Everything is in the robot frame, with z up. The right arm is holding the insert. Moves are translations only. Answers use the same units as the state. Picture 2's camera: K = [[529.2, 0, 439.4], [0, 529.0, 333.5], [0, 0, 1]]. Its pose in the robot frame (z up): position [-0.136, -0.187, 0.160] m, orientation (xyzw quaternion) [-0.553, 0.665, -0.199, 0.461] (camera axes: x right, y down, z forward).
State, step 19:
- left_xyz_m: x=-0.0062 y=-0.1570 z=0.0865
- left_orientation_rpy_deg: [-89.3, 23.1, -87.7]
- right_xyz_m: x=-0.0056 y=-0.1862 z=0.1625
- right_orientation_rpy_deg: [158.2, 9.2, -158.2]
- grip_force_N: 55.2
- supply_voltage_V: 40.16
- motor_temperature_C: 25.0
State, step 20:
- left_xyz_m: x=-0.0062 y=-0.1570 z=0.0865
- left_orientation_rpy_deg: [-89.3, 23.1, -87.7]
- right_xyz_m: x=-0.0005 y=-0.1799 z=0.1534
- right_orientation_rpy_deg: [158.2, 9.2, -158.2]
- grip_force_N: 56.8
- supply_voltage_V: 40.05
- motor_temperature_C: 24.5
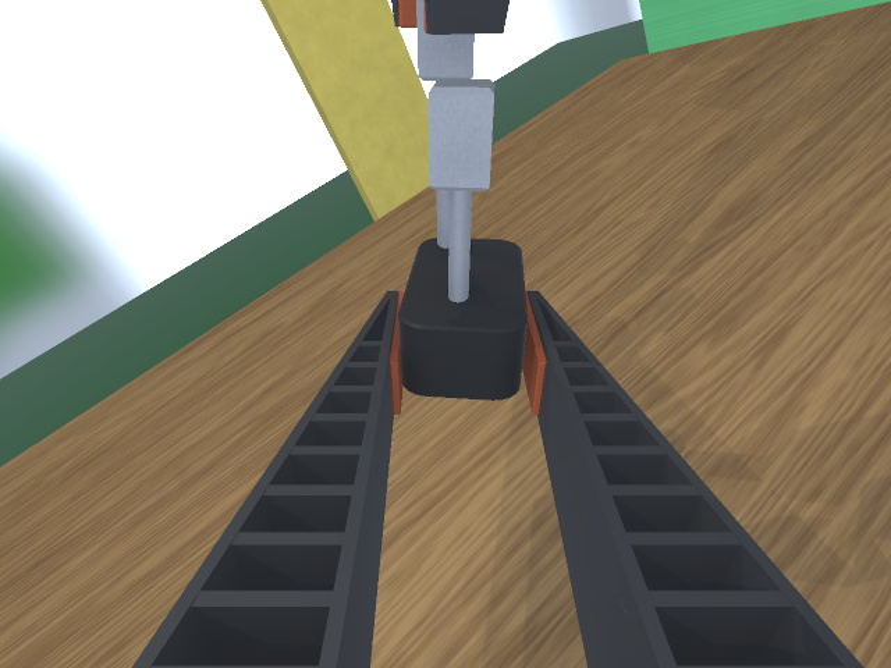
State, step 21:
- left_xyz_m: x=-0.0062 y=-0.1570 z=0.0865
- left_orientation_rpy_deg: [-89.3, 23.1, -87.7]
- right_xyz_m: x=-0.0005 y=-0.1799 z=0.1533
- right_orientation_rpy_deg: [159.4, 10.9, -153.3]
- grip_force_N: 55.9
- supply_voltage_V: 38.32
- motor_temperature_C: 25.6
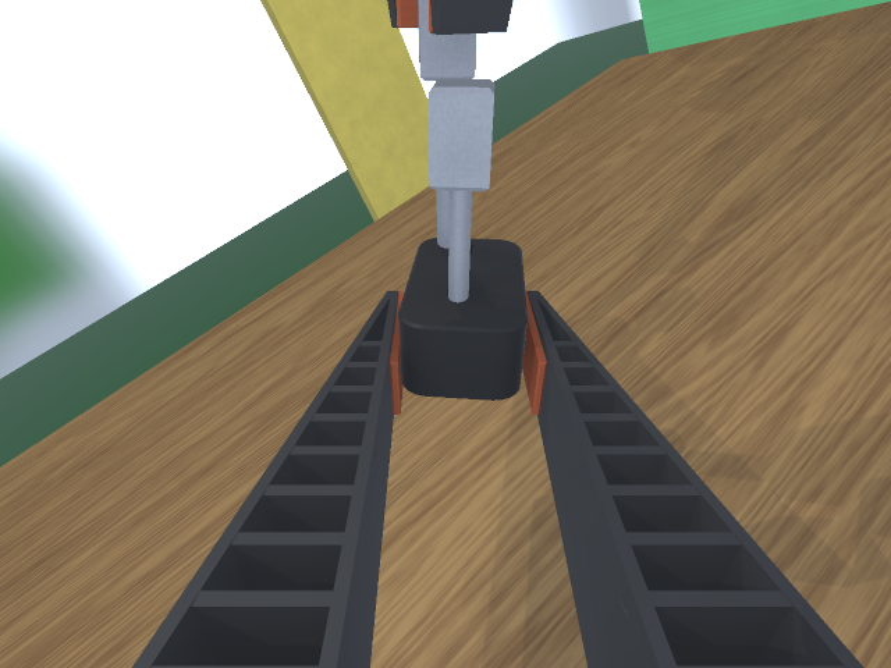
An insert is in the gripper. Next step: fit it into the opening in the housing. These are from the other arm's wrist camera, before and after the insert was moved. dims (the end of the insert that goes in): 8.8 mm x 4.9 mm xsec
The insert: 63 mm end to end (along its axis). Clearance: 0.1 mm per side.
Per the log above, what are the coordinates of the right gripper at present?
x=-0.0005 y=-0.1799 z=0.1533
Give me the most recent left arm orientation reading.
[-89.3, 23.1, -87.7]
